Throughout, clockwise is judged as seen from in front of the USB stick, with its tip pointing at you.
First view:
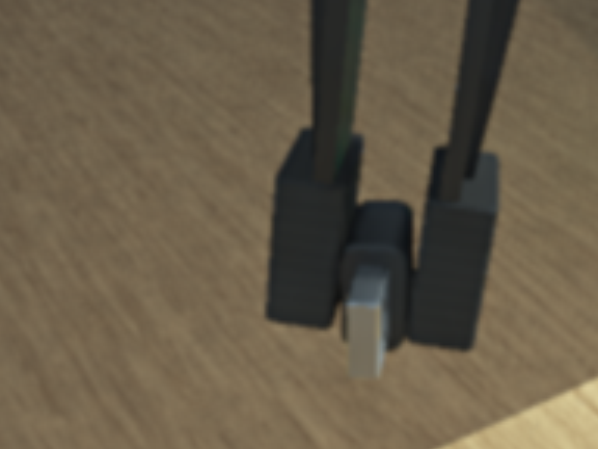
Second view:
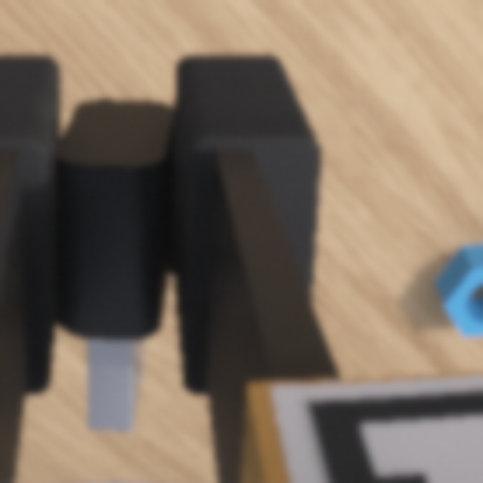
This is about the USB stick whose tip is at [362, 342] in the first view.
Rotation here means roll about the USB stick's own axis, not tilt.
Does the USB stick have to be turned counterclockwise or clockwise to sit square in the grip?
Clockwise

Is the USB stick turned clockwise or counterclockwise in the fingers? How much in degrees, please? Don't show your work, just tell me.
6.3° counterclockwise

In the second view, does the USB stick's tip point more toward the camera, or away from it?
Away
